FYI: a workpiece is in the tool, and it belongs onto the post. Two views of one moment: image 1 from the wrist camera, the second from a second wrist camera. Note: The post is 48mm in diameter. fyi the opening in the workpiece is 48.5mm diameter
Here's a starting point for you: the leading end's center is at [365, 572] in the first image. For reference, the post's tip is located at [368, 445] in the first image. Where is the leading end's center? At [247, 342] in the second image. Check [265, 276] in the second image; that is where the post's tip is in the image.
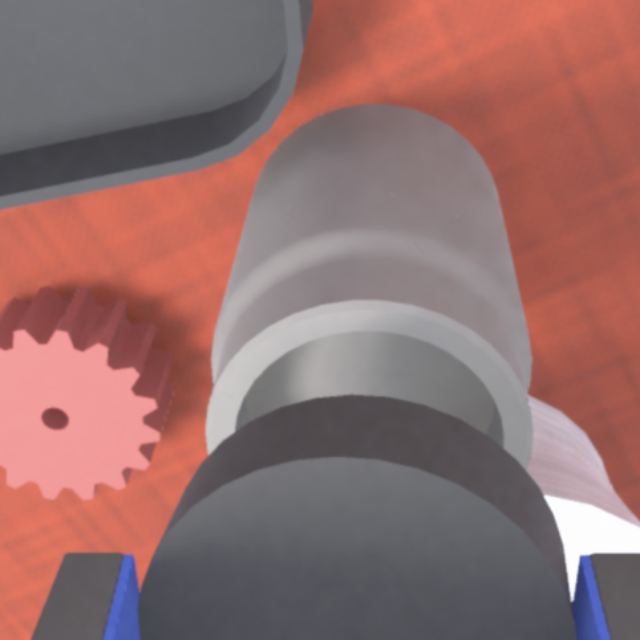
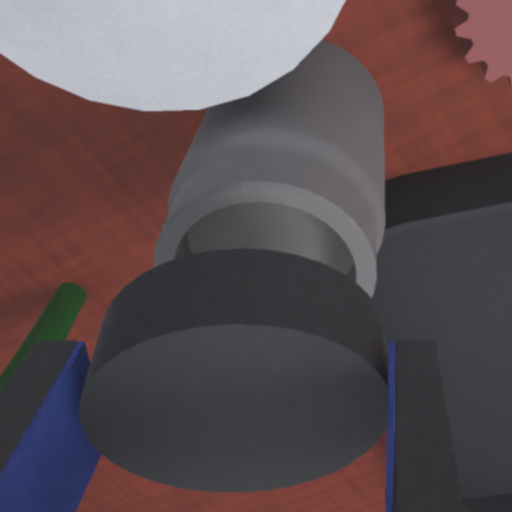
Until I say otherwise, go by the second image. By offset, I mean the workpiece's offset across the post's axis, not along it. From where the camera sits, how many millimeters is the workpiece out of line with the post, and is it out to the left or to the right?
1 mm, to the left
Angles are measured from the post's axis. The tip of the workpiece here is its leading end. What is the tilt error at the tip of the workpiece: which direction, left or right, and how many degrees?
Left, 6°
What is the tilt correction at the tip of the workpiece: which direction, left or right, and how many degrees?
Right, 6°
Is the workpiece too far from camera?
No
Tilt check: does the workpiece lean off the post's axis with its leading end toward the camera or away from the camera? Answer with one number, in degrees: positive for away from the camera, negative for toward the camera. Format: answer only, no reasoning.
-7
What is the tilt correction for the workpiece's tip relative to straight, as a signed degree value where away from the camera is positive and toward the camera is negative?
+7°
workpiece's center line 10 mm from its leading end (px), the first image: [357, 621]
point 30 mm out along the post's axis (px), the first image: [364, 597]
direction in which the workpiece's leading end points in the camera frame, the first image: [0.10, -0.34, 0.93]
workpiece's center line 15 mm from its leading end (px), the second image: [241, 416]
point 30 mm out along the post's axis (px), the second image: [242, 387]
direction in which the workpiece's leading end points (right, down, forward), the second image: [-0.10, -0.62, 0.78]
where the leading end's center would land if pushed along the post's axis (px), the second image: [264, 264]
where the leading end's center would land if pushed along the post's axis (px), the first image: [368, 463]
